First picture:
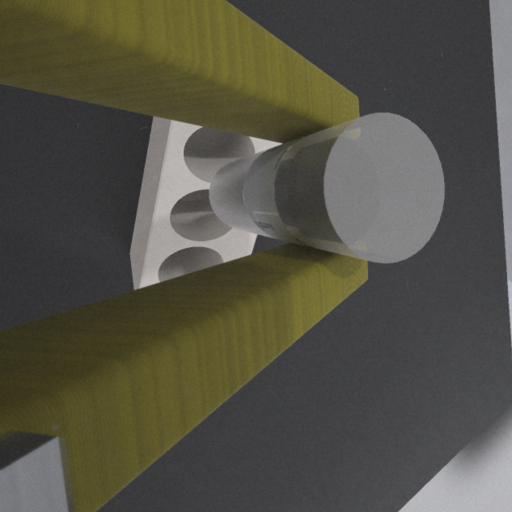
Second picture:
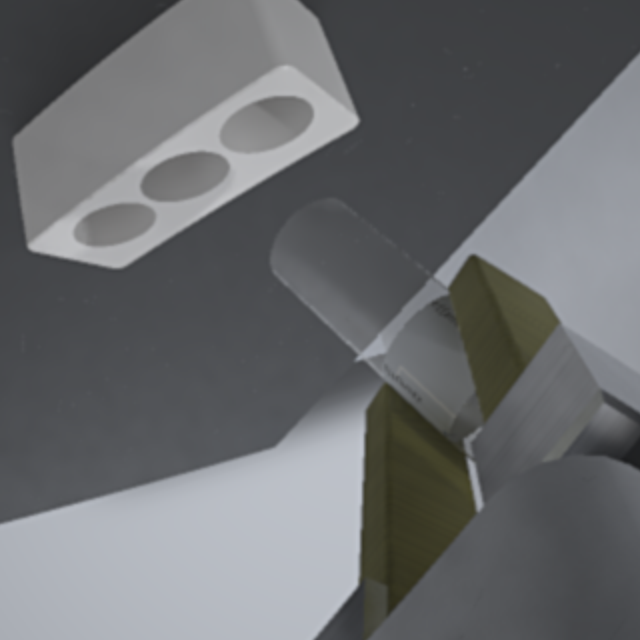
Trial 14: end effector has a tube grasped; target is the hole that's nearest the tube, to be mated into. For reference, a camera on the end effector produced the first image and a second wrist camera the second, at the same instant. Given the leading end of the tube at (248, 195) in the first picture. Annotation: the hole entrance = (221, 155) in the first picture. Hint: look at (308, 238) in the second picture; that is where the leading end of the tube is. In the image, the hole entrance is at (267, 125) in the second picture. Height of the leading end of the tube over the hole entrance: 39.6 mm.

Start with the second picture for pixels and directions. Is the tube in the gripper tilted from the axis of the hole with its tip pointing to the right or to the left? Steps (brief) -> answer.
Tip at (308, 238)
50 mm back along its center line: (431, 346)
If it were straight, that would be at (364, 403)
The difference has a component of 78.6 px to the right
At about 3.84 px/mm, that's 78.6 / 3.84 = 20.5 mm
Its tail end leans asin(20.5 / 50) = 24° that way, so its tip points to the left
Answer: Left
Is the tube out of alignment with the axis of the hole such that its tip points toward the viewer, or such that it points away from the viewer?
Away
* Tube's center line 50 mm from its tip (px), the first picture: (298, 193)
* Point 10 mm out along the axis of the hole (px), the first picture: (226, 164)
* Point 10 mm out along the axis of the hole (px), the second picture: (276, 152)
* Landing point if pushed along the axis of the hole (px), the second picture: (270, 126)
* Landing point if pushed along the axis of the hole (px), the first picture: (224, 154)
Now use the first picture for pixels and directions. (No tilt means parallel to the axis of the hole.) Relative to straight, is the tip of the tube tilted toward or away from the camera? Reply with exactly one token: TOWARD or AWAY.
AWAY
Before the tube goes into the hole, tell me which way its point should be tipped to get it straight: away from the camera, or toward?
Toward
